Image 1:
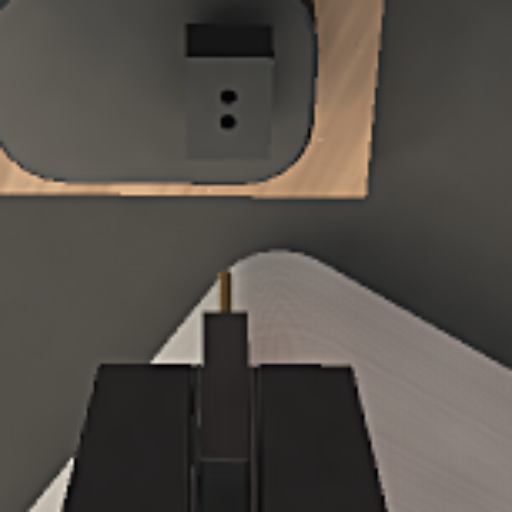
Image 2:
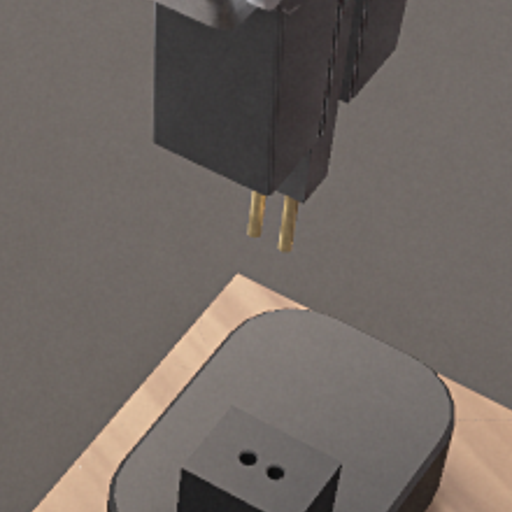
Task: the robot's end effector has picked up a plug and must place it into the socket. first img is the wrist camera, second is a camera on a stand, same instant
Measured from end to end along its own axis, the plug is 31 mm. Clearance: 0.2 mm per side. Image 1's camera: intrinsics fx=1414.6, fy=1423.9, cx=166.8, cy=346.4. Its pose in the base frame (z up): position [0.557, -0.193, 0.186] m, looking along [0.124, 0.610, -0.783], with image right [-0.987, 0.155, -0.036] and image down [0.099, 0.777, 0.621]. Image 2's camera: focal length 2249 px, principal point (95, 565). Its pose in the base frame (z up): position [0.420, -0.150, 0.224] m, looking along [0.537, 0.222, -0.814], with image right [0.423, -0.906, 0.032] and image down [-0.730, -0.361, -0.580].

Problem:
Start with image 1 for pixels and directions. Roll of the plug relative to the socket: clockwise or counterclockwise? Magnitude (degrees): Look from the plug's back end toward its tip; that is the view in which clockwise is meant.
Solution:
Counterclockwise, 1°
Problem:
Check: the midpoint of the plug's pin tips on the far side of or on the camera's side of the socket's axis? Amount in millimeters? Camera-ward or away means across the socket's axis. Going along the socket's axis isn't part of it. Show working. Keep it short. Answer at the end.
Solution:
Image 1: tip at (225, 289), socket at (228, 110)
Image 2: tip at (269, 240), socket at (261, 464)
Let g be the gap along the axis, d the offset away from image 1's camera, and s the offset to the right in image 1
s ≈ -0.2 mm
In image 1 it looks 18.8 mm out along the axis: 0.48 g + 0.87 d = 18.8
In image 2 it looks -2.5 mm across the axis (right is positive): -0.92 d - 0.4 s = -2.5
Solving: g = 34.1 mm, d = 2.8 mm
So: Far side, 2.8 mm
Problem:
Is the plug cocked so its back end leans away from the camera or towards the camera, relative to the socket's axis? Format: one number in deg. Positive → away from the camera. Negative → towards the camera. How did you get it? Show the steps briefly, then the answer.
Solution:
If it were straight, the plug would be seen about 36° from end-on
It's seen about 36° from end-on
Its back end leans 36 - 36 = 0°
So: 0
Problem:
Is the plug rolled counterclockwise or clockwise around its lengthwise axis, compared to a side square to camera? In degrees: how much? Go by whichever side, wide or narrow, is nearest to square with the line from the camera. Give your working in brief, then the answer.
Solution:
Across its tip, its midline runs from (219, 289) to (231, 289)
Square to the camera, that would run from (219, 289) to (231, 289)
So it's rolled about 0°
So: 0°
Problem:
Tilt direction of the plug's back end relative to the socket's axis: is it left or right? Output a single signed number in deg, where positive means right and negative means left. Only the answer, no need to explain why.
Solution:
0
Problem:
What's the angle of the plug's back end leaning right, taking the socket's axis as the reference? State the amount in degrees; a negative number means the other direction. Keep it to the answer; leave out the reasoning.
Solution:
0
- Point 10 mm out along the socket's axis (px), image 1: (228, 151)
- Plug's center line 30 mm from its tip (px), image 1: (224, 485)
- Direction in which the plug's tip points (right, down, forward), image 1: [0.04, -0.62, 0.78]
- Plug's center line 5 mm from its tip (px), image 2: (274, 204)
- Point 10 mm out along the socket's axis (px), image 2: (270, 407)
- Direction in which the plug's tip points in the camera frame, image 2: [-0.03, 0.58, 0.81]
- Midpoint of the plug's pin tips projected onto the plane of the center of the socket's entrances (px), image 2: (240, 452)
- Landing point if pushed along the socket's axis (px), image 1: (226, 130)
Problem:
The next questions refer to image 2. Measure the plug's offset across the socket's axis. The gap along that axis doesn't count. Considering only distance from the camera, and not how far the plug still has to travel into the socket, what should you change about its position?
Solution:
Move it closer to the camera
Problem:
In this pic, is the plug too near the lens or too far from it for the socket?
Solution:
Too far
